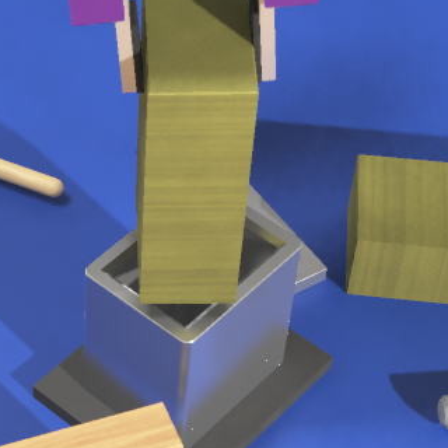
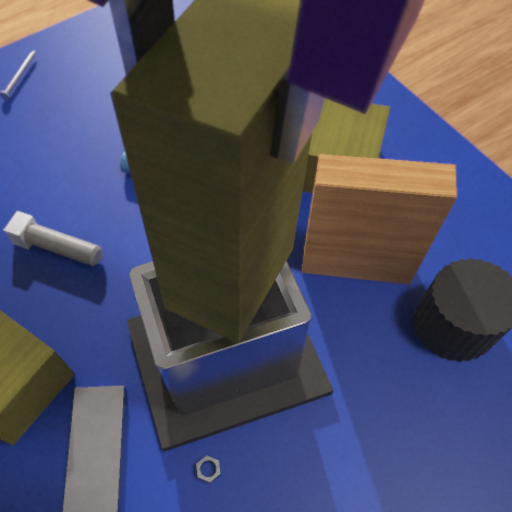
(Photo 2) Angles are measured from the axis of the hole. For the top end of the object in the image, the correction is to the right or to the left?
left

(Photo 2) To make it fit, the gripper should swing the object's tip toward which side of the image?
Right

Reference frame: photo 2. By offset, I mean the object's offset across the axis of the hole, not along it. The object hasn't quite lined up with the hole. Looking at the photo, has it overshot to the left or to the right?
It has overshot to the right.

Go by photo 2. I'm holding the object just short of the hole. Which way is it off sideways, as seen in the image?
Right.

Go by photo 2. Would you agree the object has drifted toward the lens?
No

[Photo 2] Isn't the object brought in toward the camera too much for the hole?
No

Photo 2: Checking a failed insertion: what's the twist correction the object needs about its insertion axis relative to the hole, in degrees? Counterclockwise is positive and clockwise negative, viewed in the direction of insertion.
-43°

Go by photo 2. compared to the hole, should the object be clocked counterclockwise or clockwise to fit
clockwise
